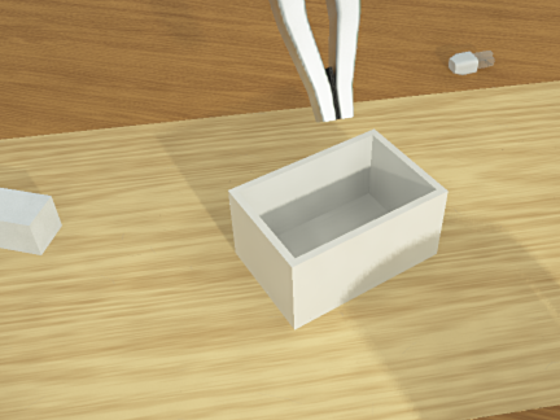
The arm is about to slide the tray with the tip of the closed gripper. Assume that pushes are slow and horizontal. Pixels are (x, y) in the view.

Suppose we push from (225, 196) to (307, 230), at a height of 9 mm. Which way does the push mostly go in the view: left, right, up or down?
right

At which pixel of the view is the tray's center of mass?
(336, 229)

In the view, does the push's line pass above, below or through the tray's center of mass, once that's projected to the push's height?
Through it

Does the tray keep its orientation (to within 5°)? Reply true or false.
true
